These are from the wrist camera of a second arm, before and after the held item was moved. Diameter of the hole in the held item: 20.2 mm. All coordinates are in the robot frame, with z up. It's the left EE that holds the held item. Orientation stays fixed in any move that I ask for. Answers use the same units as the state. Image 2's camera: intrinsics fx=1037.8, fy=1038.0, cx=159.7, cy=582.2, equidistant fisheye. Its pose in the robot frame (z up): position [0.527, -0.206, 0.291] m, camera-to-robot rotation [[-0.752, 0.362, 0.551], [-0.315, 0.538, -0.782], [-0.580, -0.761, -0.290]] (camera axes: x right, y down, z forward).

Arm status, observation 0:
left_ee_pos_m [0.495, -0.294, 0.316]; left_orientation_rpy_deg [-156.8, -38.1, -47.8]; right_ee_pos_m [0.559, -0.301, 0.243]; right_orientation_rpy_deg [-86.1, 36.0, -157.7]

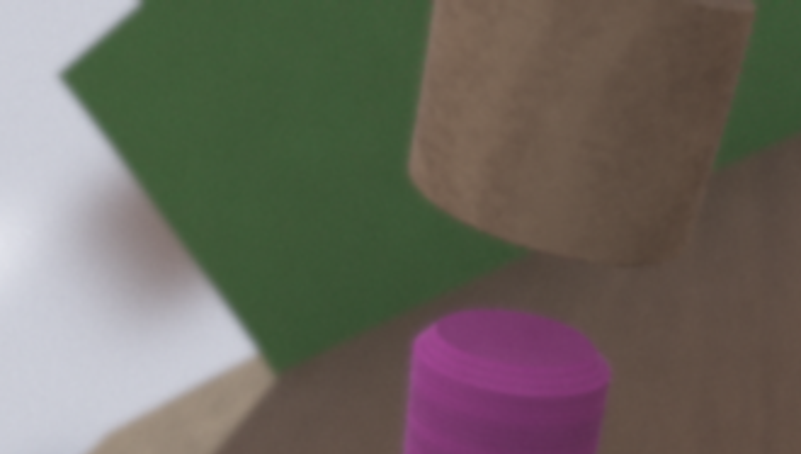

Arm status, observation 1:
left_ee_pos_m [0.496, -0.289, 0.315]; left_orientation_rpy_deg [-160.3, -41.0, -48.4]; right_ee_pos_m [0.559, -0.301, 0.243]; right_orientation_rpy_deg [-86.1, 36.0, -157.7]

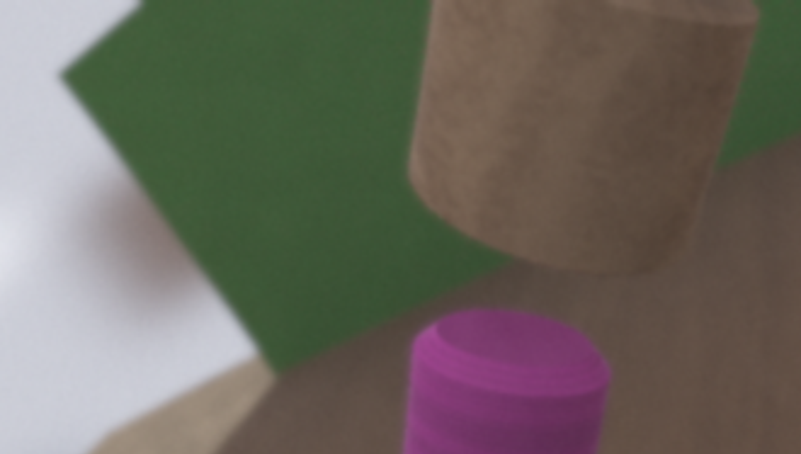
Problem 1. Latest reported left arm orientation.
[-160.3, -41.0, -48.4]
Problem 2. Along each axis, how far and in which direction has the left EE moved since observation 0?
[0.001, 0.005, -0.001]
